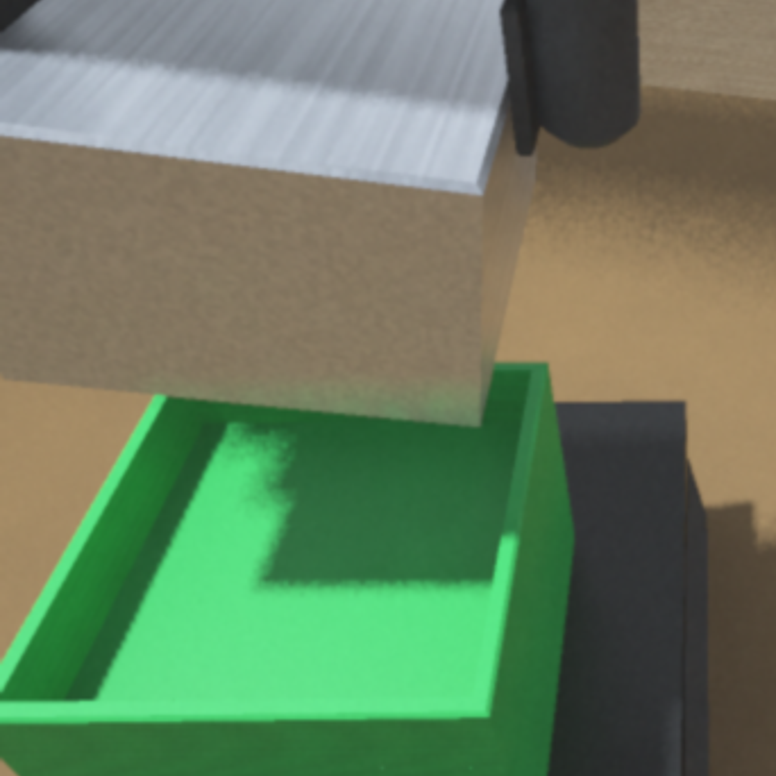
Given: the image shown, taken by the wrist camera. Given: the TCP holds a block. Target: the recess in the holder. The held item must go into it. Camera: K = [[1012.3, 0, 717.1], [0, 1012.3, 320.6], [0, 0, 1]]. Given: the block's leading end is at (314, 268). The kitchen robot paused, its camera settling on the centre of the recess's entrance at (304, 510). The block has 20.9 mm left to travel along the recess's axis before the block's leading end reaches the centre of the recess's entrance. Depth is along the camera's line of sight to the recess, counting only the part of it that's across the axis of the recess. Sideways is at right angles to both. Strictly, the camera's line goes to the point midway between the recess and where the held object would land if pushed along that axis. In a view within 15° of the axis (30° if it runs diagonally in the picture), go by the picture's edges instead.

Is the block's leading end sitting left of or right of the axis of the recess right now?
Right
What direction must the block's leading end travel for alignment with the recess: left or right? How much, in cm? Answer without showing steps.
0.99 cm left
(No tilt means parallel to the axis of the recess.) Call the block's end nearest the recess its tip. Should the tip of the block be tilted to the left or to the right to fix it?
The tip should be tilted to the right.
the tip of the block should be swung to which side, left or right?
right
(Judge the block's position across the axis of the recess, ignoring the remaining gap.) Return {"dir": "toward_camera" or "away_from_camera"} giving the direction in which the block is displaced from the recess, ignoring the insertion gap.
{"dir": "away_from_camera"}
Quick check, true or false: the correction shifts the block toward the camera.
True
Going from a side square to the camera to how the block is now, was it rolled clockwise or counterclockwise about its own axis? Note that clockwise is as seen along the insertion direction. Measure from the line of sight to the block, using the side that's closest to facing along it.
Clockwise
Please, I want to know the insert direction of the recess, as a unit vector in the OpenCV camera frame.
[0.00, 0.76, 0.65]
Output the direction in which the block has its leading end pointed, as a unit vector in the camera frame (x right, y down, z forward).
[-0.16, 0.75, 0.64]
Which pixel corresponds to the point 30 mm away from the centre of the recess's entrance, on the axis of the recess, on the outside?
(219, 309)
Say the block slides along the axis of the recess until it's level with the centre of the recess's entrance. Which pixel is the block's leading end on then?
(357, 398)
